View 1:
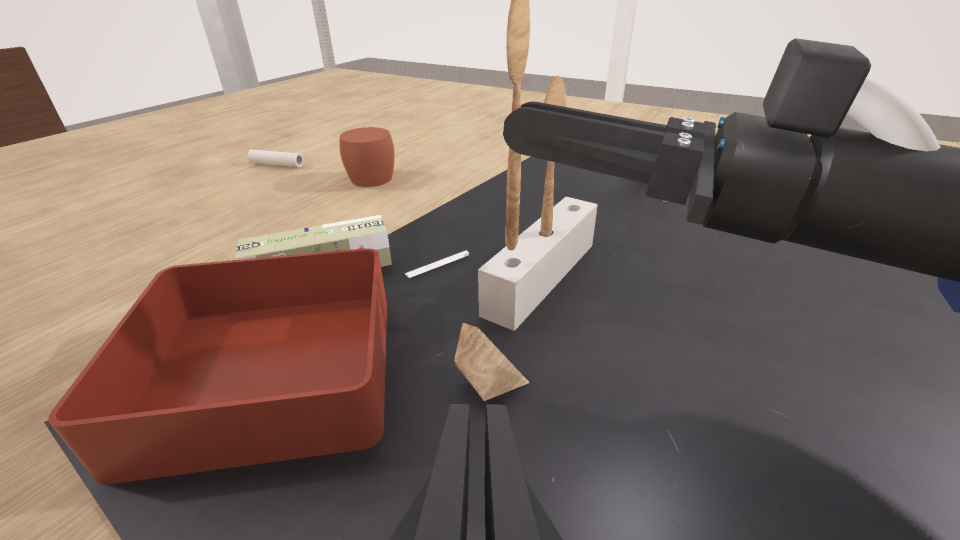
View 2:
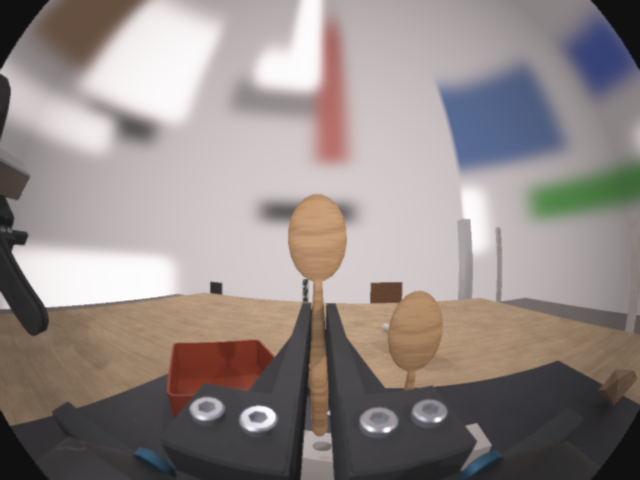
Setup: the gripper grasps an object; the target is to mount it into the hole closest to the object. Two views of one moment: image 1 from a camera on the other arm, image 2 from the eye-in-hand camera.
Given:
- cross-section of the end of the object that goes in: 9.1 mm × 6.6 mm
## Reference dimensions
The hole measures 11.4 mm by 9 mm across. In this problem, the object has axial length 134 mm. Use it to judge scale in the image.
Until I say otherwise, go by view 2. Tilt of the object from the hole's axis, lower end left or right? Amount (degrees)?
Right, 1°
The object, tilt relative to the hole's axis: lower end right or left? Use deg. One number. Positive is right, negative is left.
1
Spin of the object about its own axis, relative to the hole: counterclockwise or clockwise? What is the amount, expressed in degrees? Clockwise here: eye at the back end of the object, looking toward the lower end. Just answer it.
Counterclockwise, 11°
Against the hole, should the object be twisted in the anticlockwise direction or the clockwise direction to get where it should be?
clockwise
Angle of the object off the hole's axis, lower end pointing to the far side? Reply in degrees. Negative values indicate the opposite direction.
1
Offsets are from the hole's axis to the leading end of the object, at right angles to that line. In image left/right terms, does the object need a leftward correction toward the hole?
No
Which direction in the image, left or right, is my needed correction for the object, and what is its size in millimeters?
Right, 1.6 mm
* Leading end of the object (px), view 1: (511, 248)
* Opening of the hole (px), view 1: (512, 262)
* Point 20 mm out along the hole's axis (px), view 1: (513, 234)
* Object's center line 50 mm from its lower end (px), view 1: (514, 168)
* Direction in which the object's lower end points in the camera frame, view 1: [0.01, 0.82, 0.58]
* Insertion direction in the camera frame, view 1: [0.02, 0.83, 0.55]
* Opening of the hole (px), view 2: (322, 446)
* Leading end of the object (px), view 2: (319, 434)
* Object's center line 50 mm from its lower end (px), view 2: (318, 365)
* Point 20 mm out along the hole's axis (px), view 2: (322, 424)
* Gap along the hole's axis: 11.2 mm
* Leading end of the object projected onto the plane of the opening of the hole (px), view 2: (319, 445)
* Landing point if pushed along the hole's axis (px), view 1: (511, 264)
